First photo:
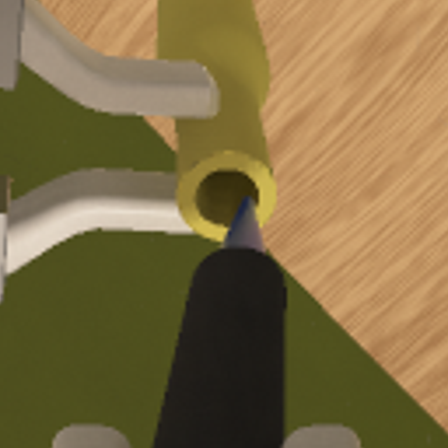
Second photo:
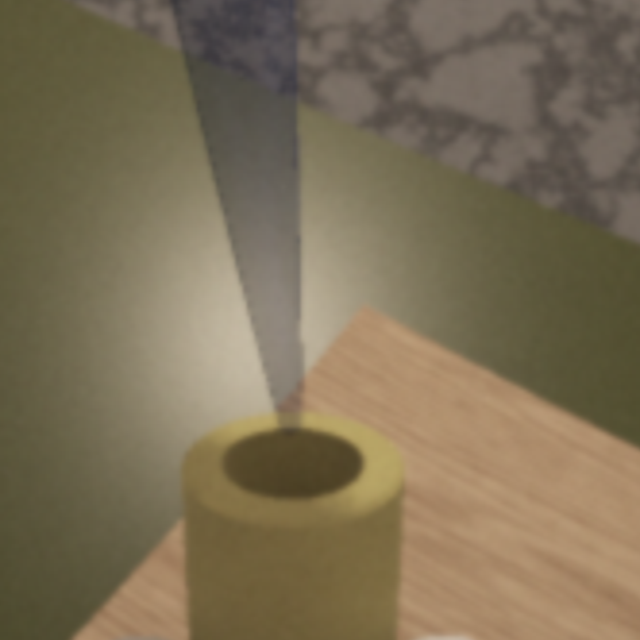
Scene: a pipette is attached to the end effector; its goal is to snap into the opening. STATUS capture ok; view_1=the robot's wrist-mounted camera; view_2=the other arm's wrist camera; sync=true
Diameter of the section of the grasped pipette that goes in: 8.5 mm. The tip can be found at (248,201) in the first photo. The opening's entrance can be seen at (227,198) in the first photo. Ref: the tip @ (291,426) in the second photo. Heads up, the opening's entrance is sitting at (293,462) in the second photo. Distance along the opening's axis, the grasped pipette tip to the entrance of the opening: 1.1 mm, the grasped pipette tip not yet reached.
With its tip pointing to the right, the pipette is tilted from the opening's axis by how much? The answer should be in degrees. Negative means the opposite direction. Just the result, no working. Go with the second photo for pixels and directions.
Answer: 6
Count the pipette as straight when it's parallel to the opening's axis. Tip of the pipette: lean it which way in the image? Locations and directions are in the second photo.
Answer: Left
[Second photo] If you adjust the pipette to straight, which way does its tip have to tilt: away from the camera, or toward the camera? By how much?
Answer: Toward the camera, 6 degrees
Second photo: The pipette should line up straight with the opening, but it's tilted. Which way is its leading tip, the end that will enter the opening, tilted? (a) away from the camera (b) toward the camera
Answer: a
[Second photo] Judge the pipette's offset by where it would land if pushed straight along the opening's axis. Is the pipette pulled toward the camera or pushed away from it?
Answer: pushed
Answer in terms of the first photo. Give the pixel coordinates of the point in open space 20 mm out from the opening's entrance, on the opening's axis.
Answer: (233,254)
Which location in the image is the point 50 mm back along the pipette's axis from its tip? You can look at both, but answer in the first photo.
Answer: (233,327)
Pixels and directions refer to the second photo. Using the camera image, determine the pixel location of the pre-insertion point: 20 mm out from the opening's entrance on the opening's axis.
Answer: (293,194)
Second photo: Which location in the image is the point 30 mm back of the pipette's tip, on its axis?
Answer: (237,30)
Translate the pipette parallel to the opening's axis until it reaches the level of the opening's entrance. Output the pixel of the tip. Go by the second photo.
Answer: (291,439)
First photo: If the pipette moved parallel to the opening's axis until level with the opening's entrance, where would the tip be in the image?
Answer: (247,198)
